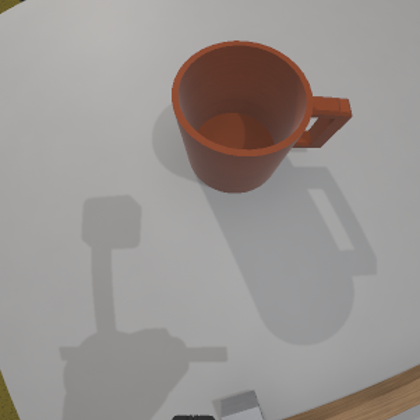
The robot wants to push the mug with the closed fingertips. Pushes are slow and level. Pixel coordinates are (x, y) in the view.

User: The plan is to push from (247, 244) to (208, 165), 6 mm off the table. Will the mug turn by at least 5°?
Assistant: Yes

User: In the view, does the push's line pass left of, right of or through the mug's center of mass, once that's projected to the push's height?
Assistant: Left of it

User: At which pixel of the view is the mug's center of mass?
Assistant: (246, 130)

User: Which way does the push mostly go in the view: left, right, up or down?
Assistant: up
